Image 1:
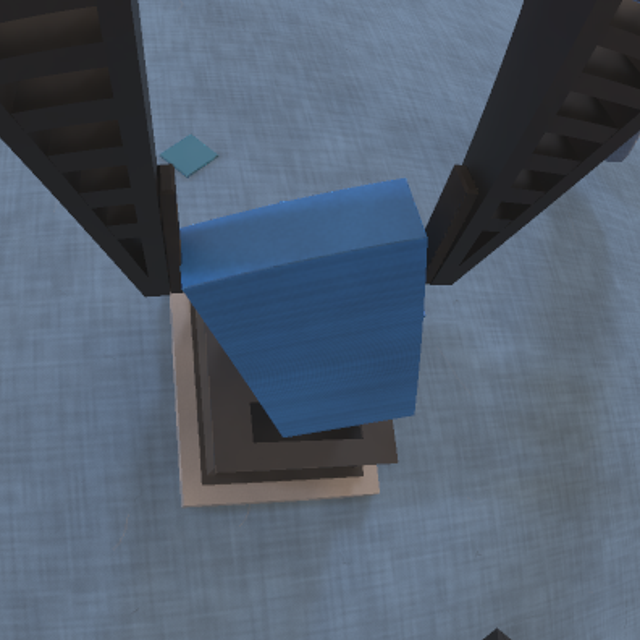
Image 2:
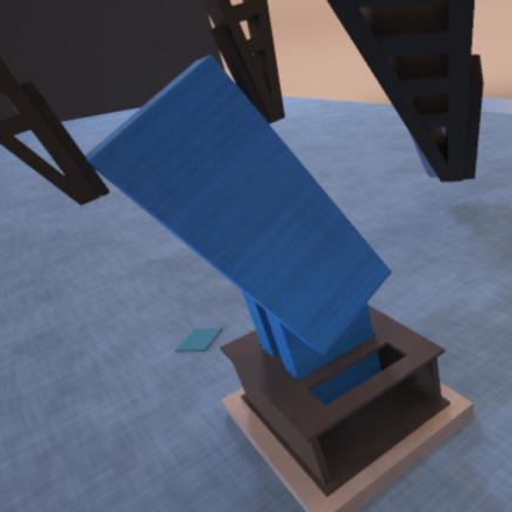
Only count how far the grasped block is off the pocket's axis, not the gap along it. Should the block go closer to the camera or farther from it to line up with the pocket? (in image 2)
Farther
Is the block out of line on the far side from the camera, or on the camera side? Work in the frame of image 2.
On the camera side, 3.6 mm.
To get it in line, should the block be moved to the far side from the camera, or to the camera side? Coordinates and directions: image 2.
To the far side from the camera, 3.6 mm.
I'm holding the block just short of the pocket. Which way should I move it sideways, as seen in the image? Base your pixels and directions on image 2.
Left.
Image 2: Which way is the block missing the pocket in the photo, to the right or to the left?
It's missing it to the right.
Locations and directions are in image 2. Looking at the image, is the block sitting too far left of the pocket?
No
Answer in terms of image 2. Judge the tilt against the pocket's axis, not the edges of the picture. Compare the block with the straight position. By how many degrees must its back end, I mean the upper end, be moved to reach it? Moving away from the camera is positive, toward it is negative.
+7.4°
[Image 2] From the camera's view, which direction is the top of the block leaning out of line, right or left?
Left
